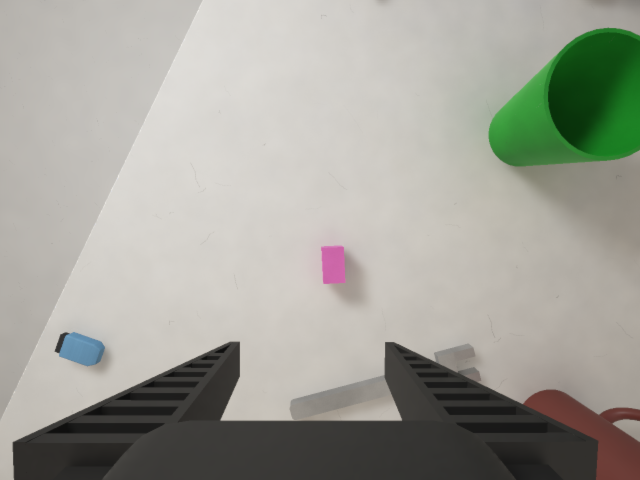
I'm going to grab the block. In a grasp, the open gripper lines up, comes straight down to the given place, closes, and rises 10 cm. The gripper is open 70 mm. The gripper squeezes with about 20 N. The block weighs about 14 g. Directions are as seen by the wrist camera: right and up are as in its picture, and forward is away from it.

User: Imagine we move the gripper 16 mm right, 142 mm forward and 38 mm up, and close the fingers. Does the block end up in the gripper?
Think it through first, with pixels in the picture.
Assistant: Open fingertips: [297, 259] and [368, 260]
Their height above the table: 7 mm
Way in: clear.
The fingers overlap it by 15 mm from their tips.
Width at the pads: 21 mm
Once gripped, the pads press on it head-on.
Weight: about 14 g
Center of mass: [332, 263], 3 mm horizontally from the middle of where it's gripped
The pads can hold that.
Answer: Yes.

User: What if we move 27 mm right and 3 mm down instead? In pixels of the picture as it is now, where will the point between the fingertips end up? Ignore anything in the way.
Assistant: [369, 366]

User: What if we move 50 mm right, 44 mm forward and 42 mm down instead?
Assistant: [393, 397]
